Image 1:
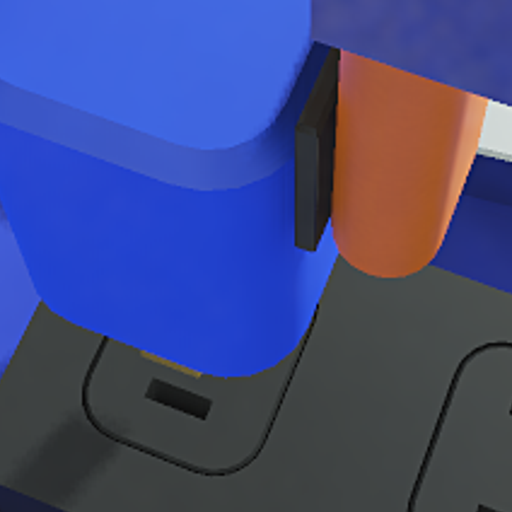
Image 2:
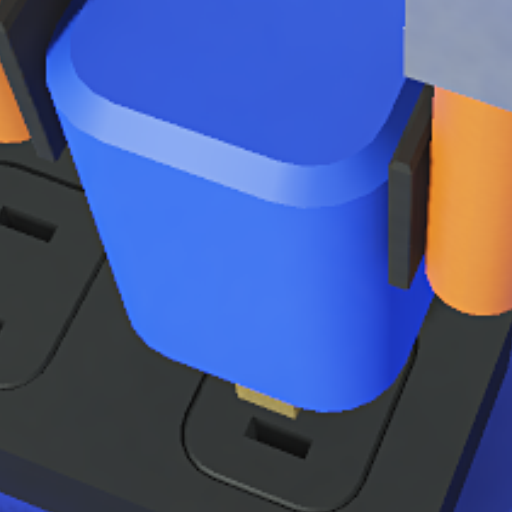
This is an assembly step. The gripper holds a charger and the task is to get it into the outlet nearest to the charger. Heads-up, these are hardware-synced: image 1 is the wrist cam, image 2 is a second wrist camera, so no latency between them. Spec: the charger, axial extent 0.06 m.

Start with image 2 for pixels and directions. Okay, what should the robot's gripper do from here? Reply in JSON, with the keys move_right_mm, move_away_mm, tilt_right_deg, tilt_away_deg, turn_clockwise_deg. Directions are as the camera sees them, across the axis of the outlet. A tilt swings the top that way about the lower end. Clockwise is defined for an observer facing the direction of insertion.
{"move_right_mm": 0.2, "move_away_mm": 0.1, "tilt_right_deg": 0, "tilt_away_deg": -1, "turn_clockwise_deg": 0}
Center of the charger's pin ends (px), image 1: (198, 307)
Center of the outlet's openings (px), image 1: (201, 346)
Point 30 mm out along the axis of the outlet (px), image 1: (185, 235)
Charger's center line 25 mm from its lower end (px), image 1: (183, 207)
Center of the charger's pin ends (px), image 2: (294, 348)
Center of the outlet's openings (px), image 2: (301, 385)
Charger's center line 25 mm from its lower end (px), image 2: (281, 240)
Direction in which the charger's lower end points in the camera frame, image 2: [0.00, 0.51, 0.86]
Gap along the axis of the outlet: 11.4 mm
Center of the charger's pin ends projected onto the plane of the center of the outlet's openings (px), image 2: (299, 387)
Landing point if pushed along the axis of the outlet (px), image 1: (203, 345)
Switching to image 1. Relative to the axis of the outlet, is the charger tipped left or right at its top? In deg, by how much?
0°
